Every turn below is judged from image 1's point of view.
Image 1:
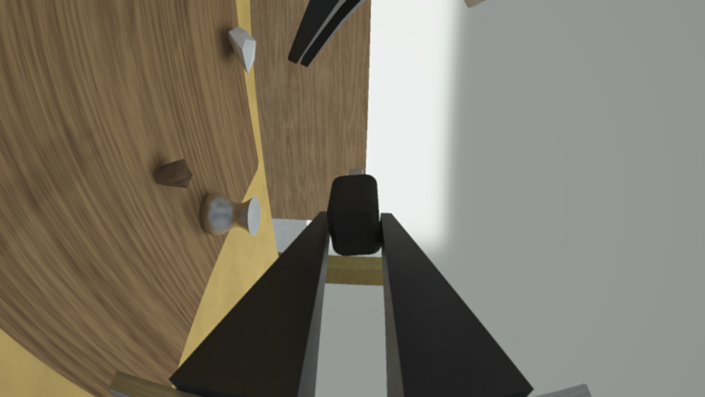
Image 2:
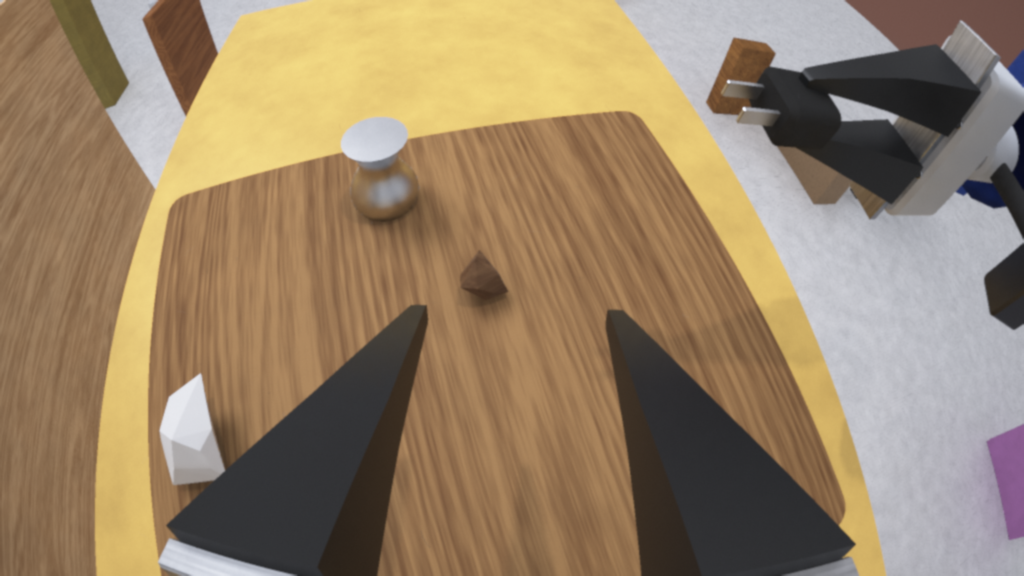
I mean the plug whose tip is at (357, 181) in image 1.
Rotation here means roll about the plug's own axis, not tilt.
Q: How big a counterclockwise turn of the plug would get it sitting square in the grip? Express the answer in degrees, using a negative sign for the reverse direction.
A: -6.6
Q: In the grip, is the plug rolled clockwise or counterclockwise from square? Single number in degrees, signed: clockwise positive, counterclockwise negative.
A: -6.6
